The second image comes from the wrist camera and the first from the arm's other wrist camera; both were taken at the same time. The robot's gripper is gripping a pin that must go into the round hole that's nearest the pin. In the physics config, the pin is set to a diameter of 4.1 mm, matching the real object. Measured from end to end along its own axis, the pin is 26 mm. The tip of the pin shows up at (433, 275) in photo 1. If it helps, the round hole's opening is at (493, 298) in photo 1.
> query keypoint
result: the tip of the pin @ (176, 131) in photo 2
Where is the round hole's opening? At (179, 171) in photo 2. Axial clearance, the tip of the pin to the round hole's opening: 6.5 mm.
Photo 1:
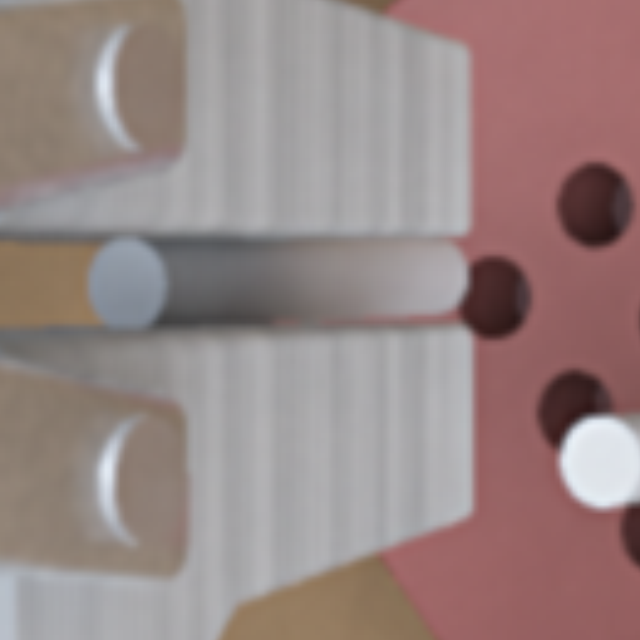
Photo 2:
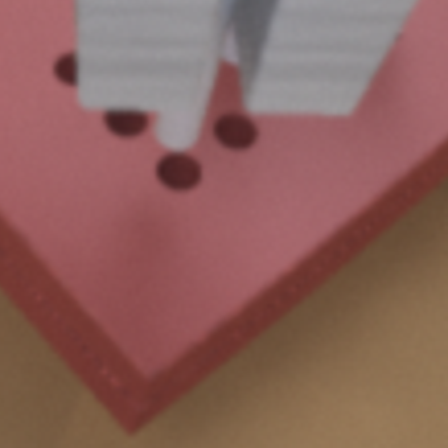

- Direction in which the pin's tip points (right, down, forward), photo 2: [-0.02, 0.60, 0.80]
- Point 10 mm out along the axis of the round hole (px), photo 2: (195, 109)
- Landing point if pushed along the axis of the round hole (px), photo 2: (166, 170)
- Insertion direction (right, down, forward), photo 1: [0.38, 0.02, 0.93]
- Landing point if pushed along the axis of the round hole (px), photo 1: (494, 275)

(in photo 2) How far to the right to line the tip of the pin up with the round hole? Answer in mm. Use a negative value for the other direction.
+1.2

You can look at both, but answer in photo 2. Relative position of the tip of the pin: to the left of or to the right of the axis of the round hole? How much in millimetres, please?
1.2 mm left
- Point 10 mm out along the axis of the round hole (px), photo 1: (397, 300)
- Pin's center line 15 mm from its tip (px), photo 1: (271, 280)
